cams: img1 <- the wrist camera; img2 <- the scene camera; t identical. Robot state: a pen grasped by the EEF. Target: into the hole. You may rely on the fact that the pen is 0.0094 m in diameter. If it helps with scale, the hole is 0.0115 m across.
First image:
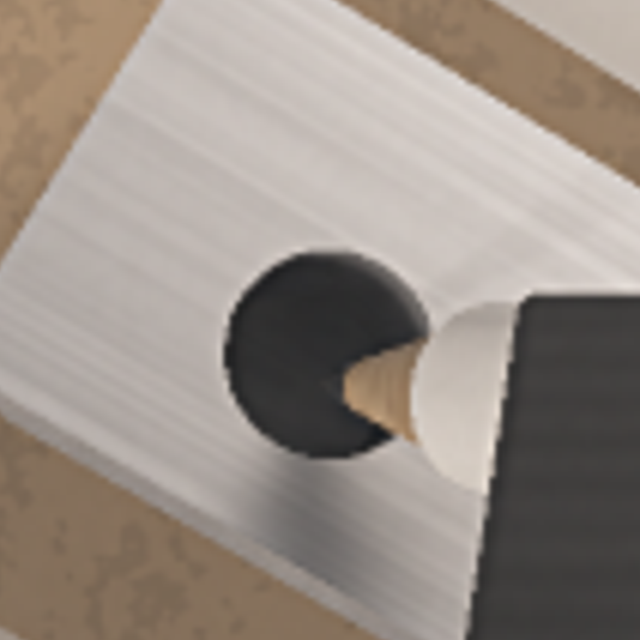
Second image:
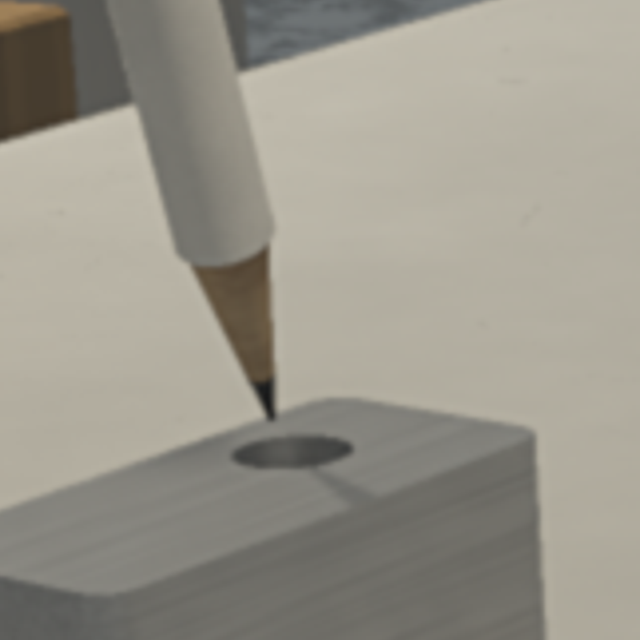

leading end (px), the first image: (328, 383)
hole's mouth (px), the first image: (330, 354)
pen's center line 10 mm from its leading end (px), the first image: (409, 390)
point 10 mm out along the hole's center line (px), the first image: (344, 342)
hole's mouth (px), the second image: (292, 452)
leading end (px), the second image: (272, 417)
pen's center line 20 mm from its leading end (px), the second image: (225, 237)
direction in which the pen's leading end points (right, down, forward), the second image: [0.21, 0.79, 0.57]
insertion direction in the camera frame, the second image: [0.07, 0.96, 0.29]
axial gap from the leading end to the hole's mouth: 3 mm
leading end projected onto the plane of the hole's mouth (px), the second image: (274, 451)
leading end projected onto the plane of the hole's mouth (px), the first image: (324, 387)
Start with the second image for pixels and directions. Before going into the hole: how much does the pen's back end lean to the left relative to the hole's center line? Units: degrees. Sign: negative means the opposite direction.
9
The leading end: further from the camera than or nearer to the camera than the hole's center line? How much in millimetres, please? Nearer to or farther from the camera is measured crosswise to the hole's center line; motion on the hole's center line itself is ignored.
1 mm further
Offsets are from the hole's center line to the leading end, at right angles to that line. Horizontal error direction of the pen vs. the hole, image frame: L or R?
L
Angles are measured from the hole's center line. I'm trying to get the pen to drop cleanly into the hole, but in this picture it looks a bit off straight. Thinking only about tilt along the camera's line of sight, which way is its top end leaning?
Toward the camera
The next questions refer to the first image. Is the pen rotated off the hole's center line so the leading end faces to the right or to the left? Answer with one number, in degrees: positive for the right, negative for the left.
-20
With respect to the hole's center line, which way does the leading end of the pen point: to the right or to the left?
left
